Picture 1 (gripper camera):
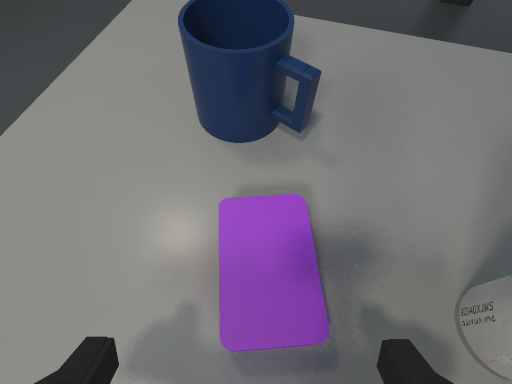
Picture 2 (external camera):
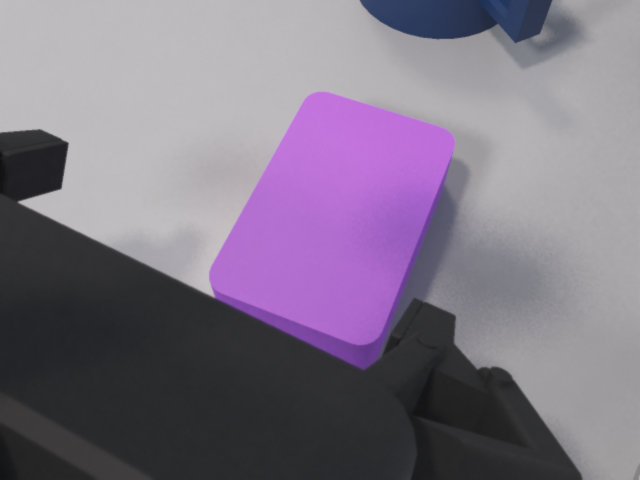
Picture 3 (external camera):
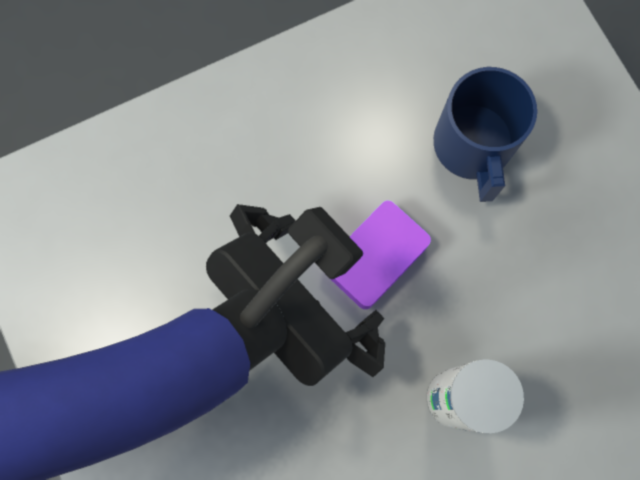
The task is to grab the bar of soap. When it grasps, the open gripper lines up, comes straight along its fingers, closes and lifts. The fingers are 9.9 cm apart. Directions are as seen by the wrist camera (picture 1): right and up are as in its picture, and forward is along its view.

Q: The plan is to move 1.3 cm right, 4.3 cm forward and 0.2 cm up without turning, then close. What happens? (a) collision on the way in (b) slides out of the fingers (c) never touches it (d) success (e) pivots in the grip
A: b

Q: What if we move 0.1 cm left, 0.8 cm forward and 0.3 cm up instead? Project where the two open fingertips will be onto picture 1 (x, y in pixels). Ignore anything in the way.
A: (124, 332) and (367, 335)

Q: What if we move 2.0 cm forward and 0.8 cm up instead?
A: (138, 307) and (360, 309)
